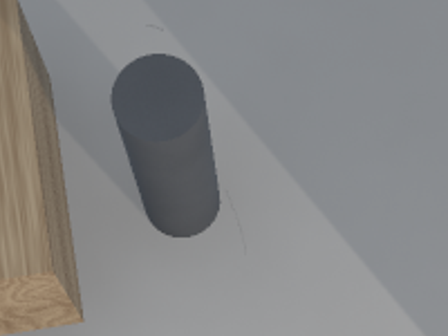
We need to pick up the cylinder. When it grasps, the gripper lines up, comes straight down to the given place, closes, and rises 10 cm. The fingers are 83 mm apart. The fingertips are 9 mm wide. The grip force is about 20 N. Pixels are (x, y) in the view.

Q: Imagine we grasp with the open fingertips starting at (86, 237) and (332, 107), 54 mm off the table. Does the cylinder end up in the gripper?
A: No.
